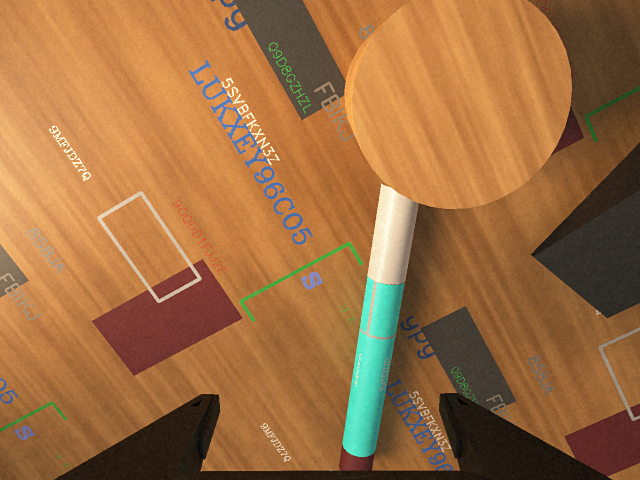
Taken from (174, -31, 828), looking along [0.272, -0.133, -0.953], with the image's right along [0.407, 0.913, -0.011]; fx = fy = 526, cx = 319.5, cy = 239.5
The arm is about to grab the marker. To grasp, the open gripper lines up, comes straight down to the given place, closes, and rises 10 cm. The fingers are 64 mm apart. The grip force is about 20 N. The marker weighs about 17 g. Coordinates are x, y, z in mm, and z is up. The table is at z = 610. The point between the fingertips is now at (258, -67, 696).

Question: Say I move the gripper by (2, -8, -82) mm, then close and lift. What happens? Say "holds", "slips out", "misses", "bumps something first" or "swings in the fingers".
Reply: bumps something first

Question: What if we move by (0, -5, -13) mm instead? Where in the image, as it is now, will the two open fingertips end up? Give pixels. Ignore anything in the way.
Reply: (213, 384) and (415, 383)

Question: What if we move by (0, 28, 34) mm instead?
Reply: (303, 448) and (590, 448)
